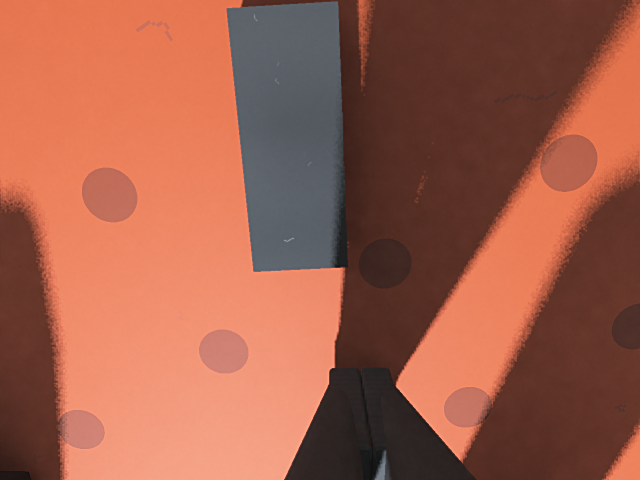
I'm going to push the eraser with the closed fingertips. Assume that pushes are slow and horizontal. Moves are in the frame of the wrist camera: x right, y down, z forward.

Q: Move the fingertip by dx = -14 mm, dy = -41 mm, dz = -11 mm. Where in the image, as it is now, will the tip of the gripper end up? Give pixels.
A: (304, 248)

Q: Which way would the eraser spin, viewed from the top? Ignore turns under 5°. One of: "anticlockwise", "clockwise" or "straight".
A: straight

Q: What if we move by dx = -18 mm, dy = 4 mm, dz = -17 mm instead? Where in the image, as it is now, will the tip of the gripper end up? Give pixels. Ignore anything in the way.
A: (285, 446)
